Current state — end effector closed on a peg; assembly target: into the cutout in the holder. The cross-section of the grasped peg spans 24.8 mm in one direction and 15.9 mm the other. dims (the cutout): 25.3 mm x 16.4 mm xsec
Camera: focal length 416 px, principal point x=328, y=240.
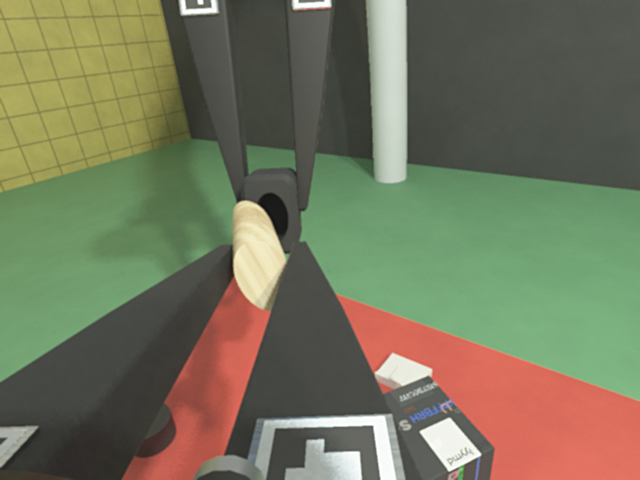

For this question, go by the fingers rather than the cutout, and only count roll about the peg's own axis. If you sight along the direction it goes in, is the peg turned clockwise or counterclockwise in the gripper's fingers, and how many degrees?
Counterclockwise, 23 degrees

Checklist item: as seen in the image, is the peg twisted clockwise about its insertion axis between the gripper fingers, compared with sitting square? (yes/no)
No

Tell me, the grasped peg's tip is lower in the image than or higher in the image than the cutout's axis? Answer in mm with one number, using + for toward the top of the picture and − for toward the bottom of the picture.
-0.5

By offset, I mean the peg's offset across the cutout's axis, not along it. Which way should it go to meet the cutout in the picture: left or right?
Right

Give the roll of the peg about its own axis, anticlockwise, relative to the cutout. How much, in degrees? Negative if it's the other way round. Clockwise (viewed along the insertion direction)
23

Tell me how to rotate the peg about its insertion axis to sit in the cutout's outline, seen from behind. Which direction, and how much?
Clockwise, 23 degrees

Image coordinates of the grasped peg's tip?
x=253, y=226

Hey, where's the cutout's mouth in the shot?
x=271, y=218

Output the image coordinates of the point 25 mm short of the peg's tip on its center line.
x=256, y=241

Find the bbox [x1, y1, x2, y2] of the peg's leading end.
[232, 201, 273, 250]

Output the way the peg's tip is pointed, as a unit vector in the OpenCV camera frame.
[-0.22, -0.27, 0.94]

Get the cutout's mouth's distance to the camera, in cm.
20.2 cm

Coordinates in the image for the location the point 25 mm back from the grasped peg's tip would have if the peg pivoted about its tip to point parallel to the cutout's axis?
x=241, y=242

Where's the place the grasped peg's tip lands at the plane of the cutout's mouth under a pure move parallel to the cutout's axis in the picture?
x=258, y=219
